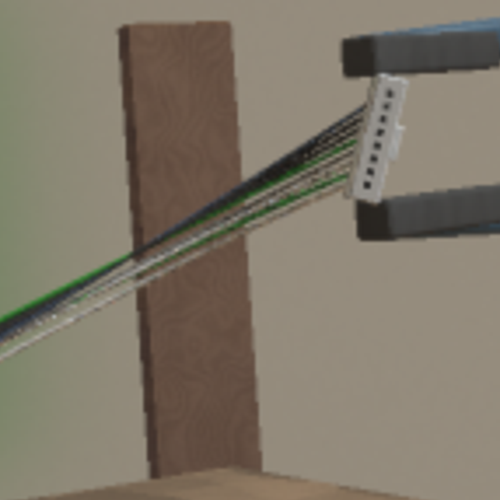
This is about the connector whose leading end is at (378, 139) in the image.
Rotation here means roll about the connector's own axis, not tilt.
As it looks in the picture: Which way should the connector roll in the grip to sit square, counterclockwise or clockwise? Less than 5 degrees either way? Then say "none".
counterclockwise
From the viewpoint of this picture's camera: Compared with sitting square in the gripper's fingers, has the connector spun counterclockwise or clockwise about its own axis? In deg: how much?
19 degrees clockwise
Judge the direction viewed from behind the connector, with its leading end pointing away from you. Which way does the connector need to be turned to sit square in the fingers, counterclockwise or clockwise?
clockwise
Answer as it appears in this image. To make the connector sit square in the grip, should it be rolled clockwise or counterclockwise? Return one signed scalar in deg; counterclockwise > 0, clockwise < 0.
19
